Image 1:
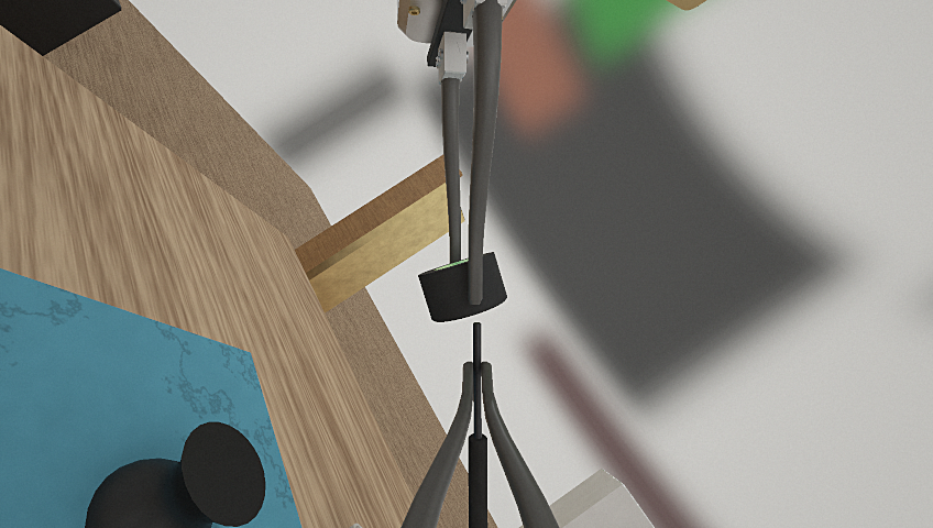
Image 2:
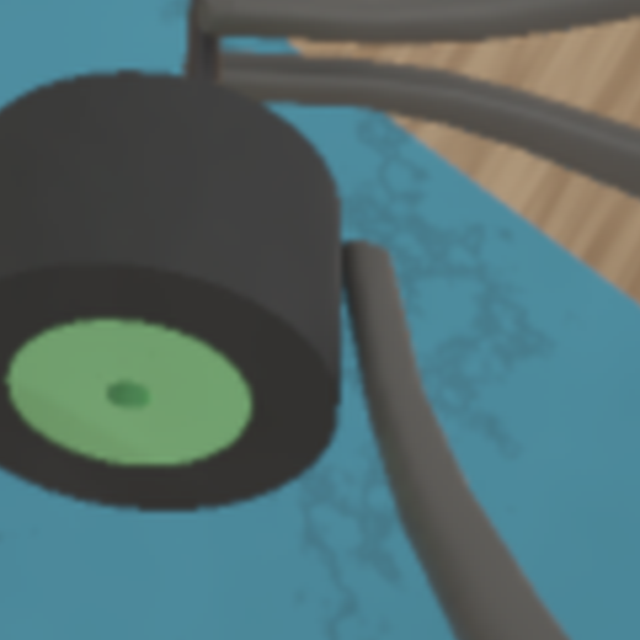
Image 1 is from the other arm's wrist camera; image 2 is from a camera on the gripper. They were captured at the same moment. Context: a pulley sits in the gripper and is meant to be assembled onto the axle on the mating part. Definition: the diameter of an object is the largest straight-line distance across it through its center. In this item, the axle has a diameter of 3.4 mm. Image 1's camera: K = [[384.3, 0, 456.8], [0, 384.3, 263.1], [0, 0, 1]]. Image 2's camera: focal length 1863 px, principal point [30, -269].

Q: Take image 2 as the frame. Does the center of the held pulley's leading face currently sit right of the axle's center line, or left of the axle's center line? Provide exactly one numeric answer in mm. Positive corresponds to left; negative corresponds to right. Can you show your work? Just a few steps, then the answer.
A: Leading end at [150, 194], axle at [201, 143]
Gap along the axis ≈ 5.2 mm
Pushed straight on, it lands at [152, 160]
Its miss has a component of 48.4 px left
Scale that way ≈ 11.17 px/mm
Offset = 48.4 / 11.17 = 4.3 mm
Final answer: 4.3

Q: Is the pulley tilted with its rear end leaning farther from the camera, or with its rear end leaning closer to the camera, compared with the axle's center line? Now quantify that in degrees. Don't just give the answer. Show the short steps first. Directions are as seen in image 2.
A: If it were straight, the pulley would be seen about 35° from end-on
It's seen about 51° from end-on
Its rear end leans 51 - 35 = 16° farther from the camera, so its leading end points closer to the camera
Final answer: 16° farther

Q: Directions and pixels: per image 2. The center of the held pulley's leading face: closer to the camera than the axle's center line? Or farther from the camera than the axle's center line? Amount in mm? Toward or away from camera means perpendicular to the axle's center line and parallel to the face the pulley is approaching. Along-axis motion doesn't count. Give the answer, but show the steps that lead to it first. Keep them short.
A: Image 2: leading end at [150, 194], axle at [201, 143]
Image 1: leading end at [469, 308], axle at [476, 323]
Let g be the gap along the axis, d the offset away from image 2's camera, and s the offset to the right in image 2
s ≈ -4.3 mm
In image 2 it looks 4.6 mm out along the axis: 0.55 g + 0.84 d + 0.02 s = 4.6
In image 1 it looks 5.9 mm out along the axis: 0.98 g - 0.04 d - 0.2 s = 5.9
Solving: g = 5.2 mm, d = 2.2 mm
Final answer: 2.2 mm farther

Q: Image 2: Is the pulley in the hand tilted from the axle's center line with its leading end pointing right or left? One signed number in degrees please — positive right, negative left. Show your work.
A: Leading end at [150, 194]
10 mm back along its center line: [139, 290]
If it were straight, that would be at [145, 265]
The difference has a component of 4.9 px left
At about 12.09 px/mm, that's 4.9 / 12.09 = 0.4 mm
Its rear end leans asin(0.4 / 10) = 2° that way, so its leading end points right
Final answer: 2
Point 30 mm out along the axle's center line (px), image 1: [476, 249]
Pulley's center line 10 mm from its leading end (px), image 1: [462, 286]
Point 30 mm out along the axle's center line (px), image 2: [196, 368]
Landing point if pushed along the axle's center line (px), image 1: [469, 321]

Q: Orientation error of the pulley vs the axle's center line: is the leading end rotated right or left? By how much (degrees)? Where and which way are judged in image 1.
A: 16° right

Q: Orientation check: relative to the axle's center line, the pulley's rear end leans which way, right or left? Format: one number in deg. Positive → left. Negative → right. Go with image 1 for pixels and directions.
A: 16
